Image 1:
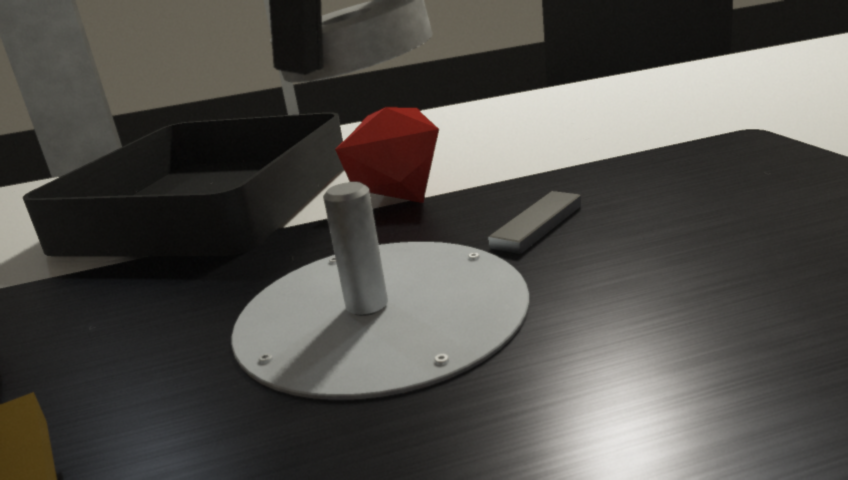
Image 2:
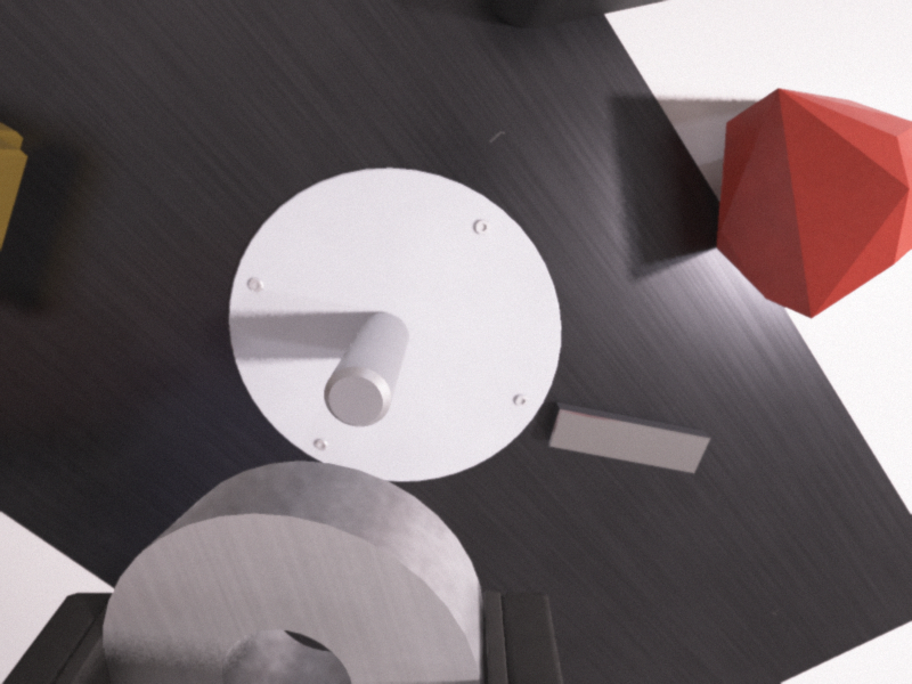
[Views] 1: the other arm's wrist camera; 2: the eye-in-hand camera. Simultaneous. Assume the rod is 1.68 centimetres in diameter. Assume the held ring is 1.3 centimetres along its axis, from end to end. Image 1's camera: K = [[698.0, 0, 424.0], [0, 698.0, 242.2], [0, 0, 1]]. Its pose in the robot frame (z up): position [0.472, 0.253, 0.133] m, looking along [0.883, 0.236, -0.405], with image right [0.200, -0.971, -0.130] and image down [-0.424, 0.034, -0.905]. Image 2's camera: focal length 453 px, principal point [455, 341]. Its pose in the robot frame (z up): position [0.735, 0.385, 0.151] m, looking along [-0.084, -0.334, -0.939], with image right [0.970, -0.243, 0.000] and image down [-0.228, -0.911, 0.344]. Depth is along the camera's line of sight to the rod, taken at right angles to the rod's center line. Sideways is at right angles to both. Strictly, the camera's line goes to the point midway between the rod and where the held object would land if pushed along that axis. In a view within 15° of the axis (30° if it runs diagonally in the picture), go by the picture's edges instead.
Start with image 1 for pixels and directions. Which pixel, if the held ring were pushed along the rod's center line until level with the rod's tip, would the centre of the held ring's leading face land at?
[379, 186]

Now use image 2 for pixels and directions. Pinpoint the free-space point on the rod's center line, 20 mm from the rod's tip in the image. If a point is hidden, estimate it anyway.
[335, 446]

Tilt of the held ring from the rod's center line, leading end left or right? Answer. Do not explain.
right

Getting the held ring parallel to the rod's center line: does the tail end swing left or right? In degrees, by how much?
7° right

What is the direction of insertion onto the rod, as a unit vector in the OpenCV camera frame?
[0.00, -0.34, 0.94]

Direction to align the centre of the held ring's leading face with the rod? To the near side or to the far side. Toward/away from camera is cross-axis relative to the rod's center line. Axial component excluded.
near side

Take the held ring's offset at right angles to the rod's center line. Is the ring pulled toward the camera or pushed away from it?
pushed

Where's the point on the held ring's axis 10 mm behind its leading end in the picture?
[296, 664]

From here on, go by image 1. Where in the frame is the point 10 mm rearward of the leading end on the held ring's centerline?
[348, 25]

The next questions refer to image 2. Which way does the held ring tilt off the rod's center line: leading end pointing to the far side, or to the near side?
far side

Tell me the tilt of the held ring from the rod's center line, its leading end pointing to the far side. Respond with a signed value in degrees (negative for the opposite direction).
4

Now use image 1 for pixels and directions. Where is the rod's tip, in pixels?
[345, 188]

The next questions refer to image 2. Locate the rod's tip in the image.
[356, 400]

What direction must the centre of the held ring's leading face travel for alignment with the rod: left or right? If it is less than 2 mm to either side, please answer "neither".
left

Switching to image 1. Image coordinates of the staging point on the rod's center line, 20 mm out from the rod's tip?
[335, 135]

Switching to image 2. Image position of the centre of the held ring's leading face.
[323, 606]

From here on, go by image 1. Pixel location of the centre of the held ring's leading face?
[358, 55]

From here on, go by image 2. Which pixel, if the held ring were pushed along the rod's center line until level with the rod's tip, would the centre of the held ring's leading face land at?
[373, 444]

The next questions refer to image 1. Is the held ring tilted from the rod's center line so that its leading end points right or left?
right
